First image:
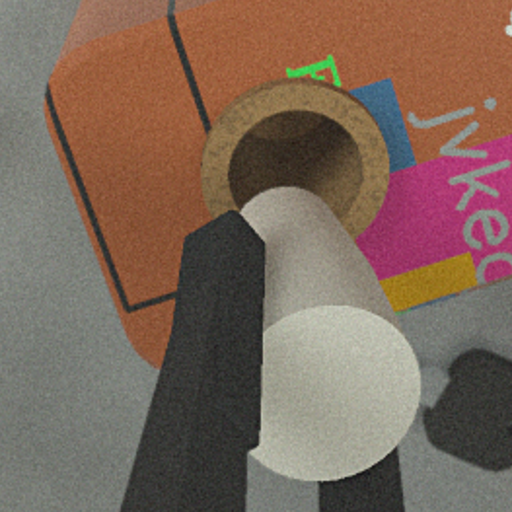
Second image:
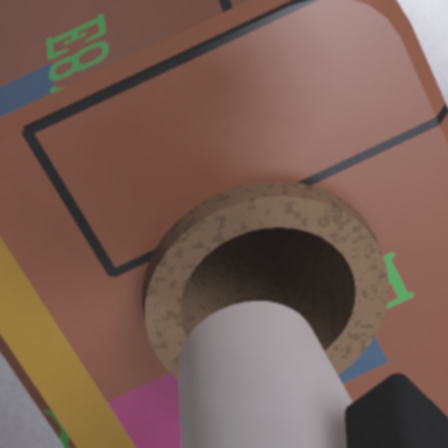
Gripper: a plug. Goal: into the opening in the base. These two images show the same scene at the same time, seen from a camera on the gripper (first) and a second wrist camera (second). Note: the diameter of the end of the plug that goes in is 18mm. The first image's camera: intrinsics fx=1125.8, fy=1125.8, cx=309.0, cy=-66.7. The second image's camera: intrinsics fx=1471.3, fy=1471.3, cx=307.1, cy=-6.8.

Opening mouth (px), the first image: [296, 174]
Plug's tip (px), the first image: [284, 237]
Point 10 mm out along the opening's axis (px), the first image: [302, 206]
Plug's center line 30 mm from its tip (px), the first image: [318, 364]
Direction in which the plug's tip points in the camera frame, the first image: [-0.14, -0.18, 0.97]
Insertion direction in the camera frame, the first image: [-0.09, -0.21, 0.97]
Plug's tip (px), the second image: [247, 357]
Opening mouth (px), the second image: [268, 303]
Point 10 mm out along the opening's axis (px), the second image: [285, 362]
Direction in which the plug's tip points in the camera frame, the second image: [-0.22, -0.44, 0.87]
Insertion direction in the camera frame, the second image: [-0.19, -0.41, 0.89]
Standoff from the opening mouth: 11.0 mm
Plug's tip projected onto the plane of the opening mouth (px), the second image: [231, 291]
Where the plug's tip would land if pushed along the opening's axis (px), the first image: [279, 199]
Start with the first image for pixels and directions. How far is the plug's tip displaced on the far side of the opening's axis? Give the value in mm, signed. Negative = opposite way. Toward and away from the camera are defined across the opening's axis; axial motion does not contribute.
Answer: 3.3
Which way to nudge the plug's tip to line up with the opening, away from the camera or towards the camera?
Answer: Towards
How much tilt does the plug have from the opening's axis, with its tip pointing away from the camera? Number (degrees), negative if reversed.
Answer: 1
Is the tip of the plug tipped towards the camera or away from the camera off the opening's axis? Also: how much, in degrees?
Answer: Away, 1°
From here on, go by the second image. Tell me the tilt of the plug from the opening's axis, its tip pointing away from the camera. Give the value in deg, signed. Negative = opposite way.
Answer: -3
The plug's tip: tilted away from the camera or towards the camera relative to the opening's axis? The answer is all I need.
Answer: Towards
